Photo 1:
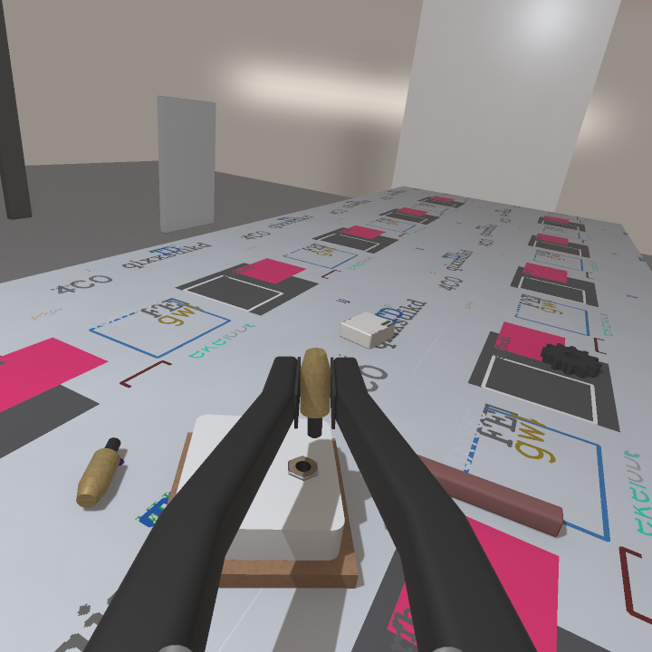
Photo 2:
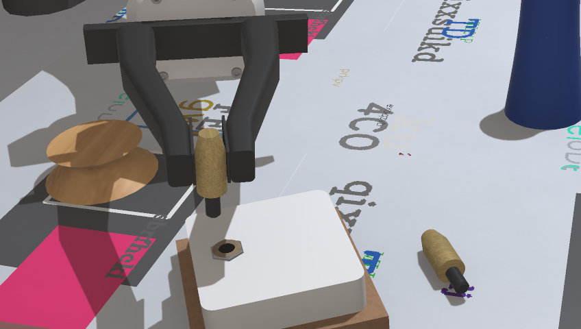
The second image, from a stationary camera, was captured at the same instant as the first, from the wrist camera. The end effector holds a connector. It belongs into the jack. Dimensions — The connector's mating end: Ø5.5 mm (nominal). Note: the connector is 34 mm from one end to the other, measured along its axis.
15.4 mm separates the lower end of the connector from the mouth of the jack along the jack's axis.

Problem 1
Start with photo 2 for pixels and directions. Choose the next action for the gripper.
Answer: Swing the connector's top 5° to the left and 2° further from the camera, pivoting on its bottom. Move the connector 2.7 mm to the right. Then slide it straight in.
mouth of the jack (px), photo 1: x=303, y=466
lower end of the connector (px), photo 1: x=314, y=435
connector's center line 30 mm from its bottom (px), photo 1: x=315, y=363
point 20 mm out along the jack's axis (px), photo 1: x=308, y=423
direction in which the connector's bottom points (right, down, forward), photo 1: [-0.02, 0.93, 0.37]
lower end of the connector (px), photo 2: x=213, y=214
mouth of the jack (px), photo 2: x=226, y=248
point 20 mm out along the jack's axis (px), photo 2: x=219, y=203
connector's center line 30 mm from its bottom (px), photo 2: x=209, y=143
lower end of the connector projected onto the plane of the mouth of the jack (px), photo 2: x=219, y=249
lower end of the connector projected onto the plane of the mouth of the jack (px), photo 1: x=310, y=467
